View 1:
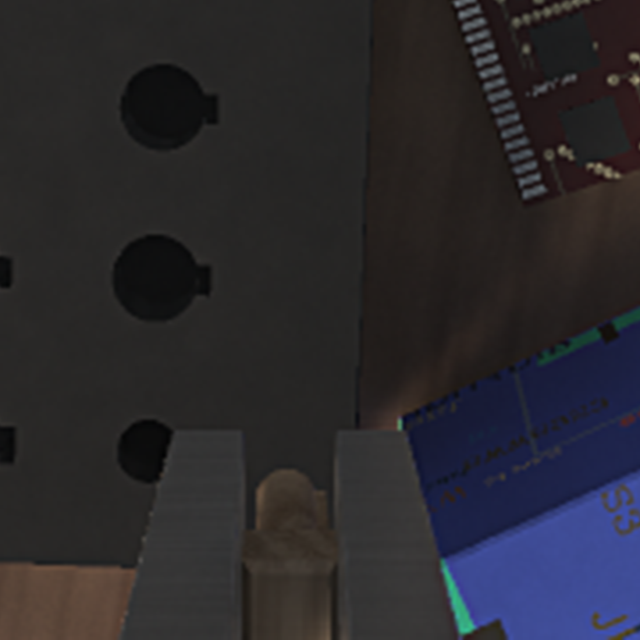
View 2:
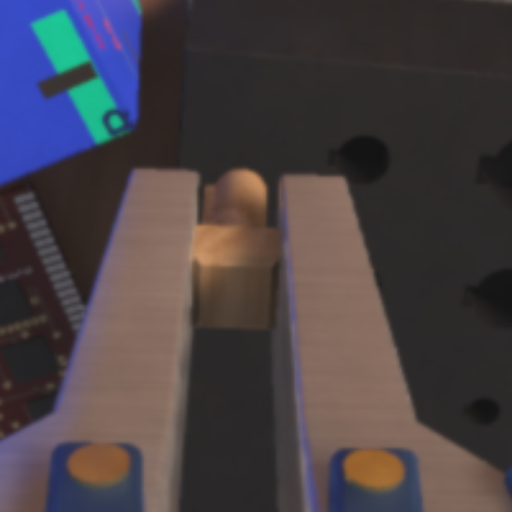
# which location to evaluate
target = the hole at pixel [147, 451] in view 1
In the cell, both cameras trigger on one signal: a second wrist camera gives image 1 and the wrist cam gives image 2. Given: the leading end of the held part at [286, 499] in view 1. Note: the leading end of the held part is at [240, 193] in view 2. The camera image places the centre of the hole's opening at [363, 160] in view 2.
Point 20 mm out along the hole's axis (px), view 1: [131, 521]
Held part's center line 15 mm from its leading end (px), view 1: [288, 558]
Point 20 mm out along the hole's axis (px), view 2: [376, 223]
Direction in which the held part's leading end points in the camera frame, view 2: [-0.03, -0.43, 0.90]
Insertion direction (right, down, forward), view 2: [-0.05, -0.43, 0.90]
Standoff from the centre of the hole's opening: 13.3 mm
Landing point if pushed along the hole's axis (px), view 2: [240, 153]
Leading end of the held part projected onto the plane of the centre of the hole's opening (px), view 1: [286, 453]
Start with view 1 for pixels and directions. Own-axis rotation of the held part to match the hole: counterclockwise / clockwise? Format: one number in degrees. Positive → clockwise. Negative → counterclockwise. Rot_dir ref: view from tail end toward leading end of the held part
2
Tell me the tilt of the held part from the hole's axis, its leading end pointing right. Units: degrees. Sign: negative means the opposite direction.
-1
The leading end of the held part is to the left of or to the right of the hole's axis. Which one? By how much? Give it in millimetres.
18.6 mm right
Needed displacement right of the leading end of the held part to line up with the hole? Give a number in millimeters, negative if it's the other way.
-18.6
